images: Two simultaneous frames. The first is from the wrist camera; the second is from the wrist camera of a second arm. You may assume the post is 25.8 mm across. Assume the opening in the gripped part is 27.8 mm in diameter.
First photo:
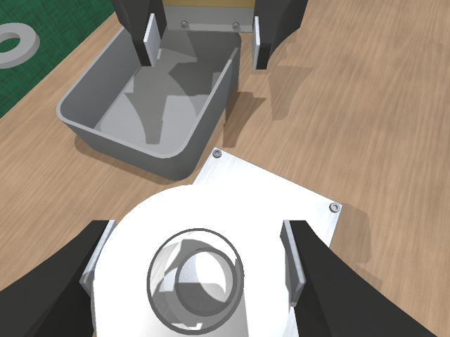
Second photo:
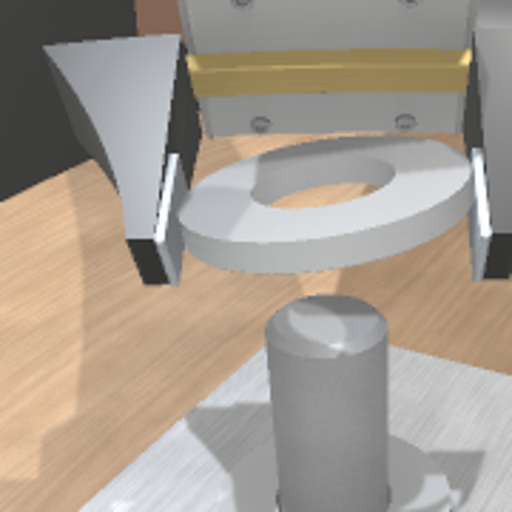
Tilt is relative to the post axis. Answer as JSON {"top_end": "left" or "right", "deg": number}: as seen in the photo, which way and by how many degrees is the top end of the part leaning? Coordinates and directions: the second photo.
{"top_end": "left", "deg": 7}

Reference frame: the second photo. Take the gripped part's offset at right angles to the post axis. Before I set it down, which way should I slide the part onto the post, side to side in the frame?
Left

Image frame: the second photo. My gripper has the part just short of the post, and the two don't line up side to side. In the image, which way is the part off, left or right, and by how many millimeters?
Right, 1.1 mm

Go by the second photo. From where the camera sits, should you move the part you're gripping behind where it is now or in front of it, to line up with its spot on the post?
Behind
